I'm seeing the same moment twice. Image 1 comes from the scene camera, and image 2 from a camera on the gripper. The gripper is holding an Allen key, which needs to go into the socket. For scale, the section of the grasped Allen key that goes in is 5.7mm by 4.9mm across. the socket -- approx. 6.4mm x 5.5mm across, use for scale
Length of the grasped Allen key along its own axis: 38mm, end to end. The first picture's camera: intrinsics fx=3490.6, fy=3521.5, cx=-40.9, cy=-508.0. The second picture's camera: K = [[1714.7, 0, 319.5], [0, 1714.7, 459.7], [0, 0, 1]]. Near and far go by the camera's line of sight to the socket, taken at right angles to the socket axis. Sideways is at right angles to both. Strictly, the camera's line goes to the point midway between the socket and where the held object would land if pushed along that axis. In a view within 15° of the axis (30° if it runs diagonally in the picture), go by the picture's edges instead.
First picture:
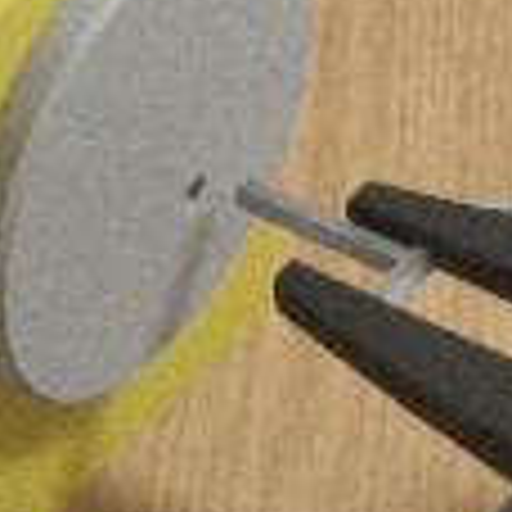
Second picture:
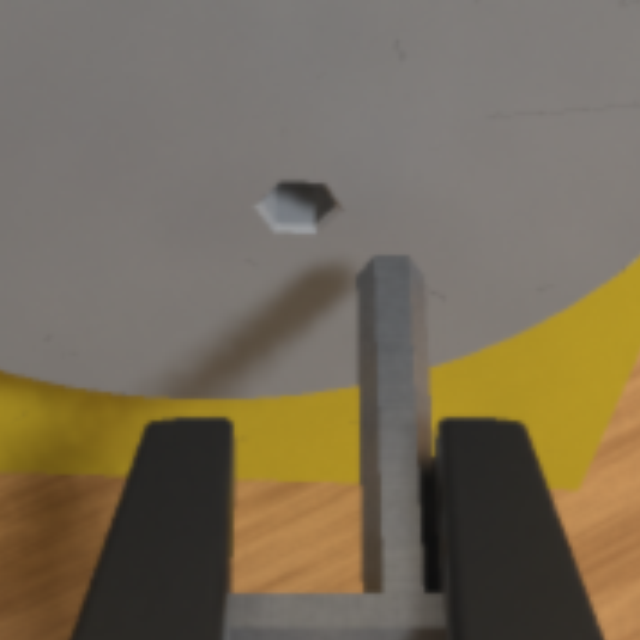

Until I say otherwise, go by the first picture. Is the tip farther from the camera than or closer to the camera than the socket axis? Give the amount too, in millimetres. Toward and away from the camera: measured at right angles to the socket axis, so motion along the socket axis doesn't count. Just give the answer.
Farther, 7 mm
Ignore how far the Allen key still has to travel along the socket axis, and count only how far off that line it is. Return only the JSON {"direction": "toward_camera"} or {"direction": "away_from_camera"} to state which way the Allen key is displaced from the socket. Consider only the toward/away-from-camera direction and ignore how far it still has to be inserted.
{"direction": "away_from_camera"}
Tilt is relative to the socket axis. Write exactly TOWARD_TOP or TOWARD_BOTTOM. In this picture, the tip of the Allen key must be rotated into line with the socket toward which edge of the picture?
TOWARD_TOP
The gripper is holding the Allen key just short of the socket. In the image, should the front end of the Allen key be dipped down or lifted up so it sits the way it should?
up
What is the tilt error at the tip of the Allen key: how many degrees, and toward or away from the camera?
6° away from the camera
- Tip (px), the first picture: [243, 192]
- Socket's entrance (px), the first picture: [194, 195]
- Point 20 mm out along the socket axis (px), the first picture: [291, 246]
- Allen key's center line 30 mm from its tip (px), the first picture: [387, 258]
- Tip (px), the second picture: [390, 273]
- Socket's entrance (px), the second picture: [298, 208]
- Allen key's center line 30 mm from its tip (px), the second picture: [400, 568]
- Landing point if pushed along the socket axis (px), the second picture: [387, 229]
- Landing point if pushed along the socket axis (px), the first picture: [220, 180]
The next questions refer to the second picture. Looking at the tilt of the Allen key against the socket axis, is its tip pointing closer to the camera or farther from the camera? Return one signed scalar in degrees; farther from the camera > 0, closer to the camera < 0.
6
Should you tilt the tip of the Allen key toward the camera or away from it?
toward
